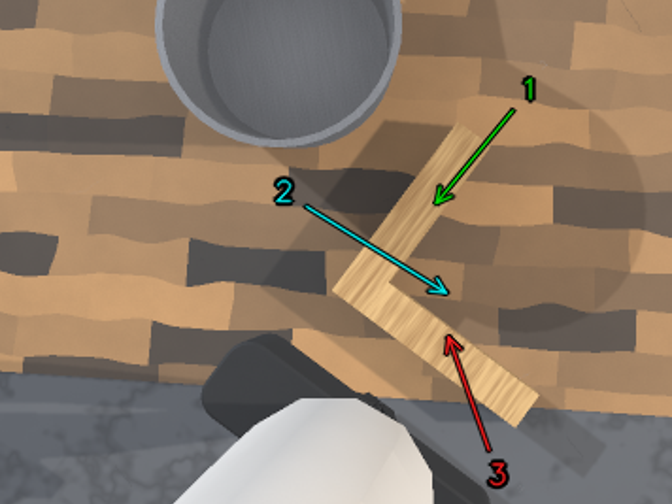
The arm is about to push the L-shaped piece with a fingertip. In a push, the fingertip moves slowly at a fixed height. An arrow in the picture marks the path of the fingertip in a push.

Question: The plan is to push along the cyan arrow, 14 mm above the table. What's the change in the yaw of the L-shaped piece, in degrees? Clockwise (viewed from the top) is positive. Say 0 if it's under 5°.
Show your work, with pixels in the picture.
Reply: The push goes from (306, 206) to (445, 292).
In the picture, it goes mostly right.
The center of mass is at (430, 281).
The push's line passes through the center of mass.
Pushing right, through the center of mass, slides it with almost no turn.
Answer: 0
